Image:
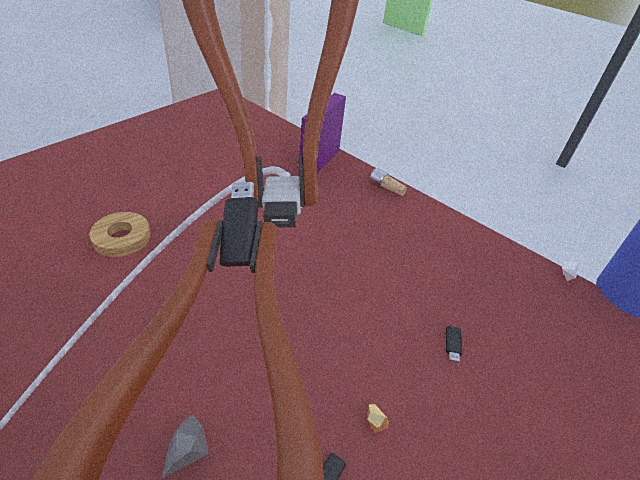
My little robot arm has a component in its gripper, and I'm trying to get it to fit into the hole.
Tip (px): [243, 183]
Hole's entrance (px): [279, 221]
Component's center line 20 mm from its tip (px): [239, 233]
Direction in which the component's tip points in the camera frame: [0.01, -0.93, 0.38]
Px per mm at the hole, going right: 2.5
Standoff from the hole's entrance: 1.2 mm
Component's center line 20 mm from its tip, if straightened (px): [234, 221]
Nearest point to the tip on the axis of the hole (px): [279, 223]
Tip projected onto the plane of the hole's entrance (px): [243, 181]
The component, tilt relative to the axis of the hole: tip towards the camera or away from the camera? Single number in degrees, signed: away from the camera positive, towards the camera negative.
-21
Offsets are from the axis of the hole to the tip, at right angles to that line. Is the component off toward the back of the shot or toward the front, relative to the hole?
Toward the front
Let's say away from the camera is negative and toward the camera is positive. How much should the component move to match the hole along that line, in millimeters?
-17.0 mm
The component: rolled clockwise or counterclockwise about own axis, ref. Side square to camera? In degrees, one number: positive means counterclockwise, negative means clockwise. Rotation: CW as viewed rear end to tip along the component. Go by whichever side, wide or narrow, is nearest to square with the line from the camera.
21
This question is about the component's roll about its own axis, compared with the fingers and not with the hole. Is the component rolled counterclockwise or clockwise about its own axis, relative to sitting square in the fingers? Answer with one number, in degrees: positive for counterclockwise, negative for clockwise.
9
